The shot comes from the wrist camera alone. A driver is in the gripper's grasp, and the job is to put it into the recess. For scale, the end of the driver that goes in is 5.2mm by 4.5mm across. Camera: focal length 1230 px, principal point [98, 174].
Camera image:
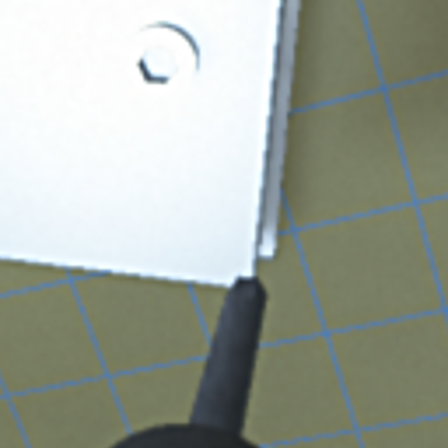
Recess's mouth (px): [156, 66]
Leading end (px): [247, 292]
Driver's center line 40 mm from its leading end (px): [218, 416]
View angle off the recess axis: 14 degrees
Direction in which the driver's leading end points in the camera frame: [0.19, -0.21, 0.96]

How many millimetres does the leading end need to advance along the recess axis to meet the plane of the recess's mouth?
Can't tell exactly when looking along the axis: probably 9 to 27 mm. A side view would settle it.
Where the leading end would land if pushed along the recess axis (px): [260, 230]
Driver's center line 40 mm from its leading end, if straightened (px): [215, 445]

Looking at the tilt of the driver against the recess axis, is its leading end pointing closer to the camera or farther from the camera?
Farther

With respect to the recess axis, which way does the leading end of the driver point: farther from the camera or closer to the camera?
Farther

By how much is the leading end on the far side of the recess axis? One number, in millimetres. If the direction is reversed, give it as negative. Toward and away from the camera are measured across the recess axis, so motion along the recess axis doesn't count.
17
